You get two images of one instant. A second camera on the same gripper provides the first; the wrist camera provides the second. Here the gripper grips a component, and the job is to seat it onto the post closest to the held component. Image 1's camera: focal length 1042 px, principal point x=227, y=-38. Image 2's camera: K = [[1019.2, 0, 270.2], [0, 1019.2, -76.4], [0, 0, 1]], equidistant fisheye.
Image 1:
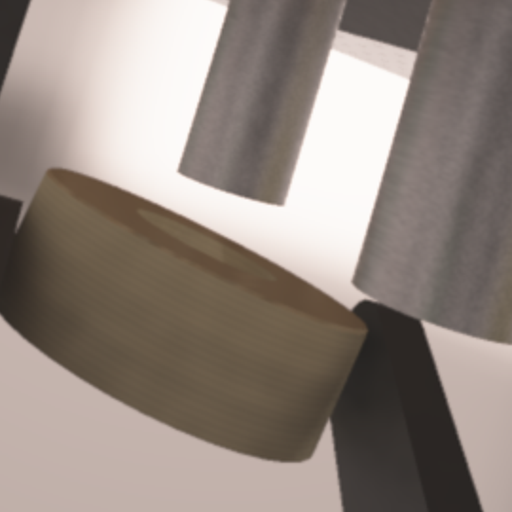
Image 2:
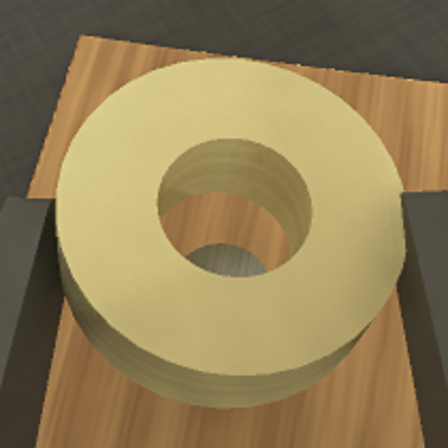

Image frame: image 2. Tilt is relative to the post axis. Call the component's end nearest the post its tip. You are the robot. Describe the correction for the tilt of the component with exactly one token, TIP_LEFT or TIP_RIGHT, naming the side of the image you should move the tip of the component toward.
TIP_RIGHT
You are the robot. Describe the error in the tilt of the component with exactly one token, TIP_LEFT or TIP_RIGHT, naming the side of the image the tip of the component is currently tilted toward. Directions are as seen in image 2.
TIP_LEFT
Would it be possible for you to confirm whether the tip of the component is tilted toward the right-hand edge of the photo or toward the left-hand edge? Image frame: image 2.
It is tilted toward the left-hand edge.
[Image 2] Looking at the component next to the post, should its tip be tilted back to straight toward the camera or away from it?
Its tip should be tilted back toward the camera.
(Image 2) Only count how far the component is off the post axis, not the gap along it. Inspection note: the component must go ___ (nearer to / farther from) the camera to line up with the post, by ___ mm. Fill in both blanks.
Nearer to, 1.4 mm
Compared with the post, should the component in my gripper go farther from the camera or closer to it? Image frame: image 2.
It should go closer to the camera.
